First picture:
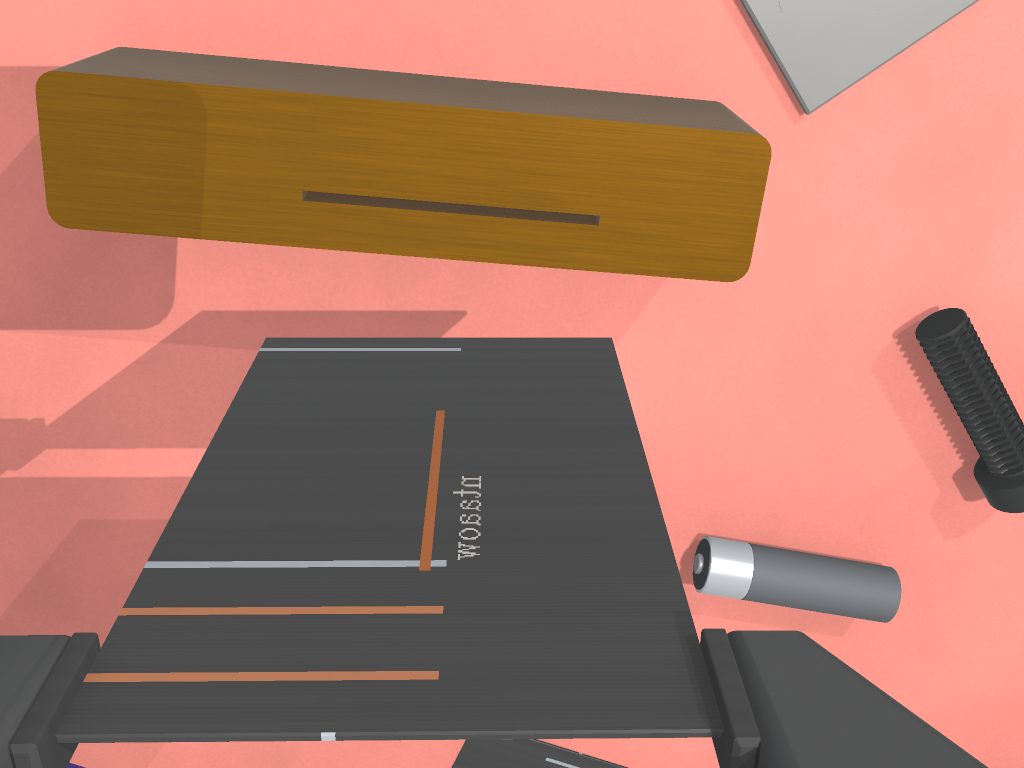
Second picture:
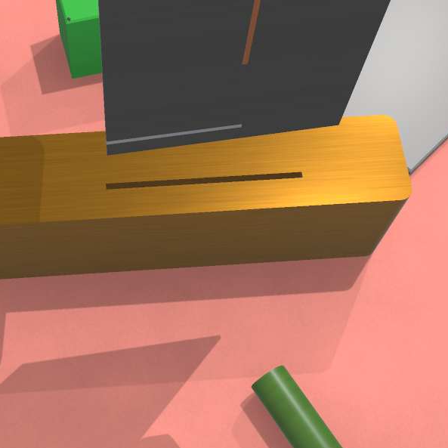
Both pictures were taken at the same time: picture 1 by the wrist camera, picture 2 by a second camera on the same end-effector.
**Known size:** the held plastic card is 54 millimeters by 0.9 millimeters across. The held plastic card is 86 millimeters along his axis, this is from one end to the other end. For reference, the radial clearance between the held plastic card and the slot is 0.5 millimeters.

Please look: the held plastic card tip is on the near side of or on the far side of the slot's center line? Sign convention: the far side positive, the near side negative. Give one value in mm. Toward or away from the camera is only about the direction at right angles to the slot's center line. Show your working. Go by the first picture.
The first picture: leading end at [439, 339], slot at [452, 208]
The second picture: leading end at [223, 139], slot at [204, 180]
Let g be the gap along the axis, d the offset away from the first picture's camera, and s the offset to the right in the first picture
s ≈ 0.7 mm
In the first picture it looks 20.4 mm out along the axis: 0.26 g + 0.97 d - 0.01 s = 20.4
In the second picture it looks 10.0 mm out along the axis: 0.52 g - 0.84 d + 0.16 s = 10.0
Solving: g = 37.0 mm, d = 11.1 mm
=> +11.1

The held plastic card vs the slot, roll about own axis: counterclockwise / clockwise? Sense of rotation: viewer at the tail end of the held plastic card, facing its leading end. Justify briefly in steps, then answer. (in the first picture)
Across its leading end, its midline runs from [275, 339] to [602, 339]
Matched to the slot, that would run from [274, 326] to [601, 352]
So it's rolled about 5° counterclockwise
=> counterclockwise
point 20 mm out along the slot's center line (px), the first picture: [448, 239]
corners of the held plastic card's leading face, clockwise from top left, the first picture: [275, 337], [602, 337], [602, 342], [275, 342]
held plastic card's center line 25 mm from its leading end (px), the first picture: [431, 409]
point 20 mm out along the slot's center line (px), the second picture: [211, 139]
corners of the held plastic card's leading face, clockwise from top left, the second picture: [112, 151], [331, 123], [332, 126], [113, 155]
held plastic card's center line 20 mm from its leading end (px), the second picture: [233, 83]
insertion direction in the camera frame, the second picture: [0.00, 0.39, 0.92]
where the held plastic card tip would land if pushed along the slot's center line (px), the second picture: [208, 216]
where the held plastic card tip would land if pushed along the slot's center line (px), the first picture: [448, 266]
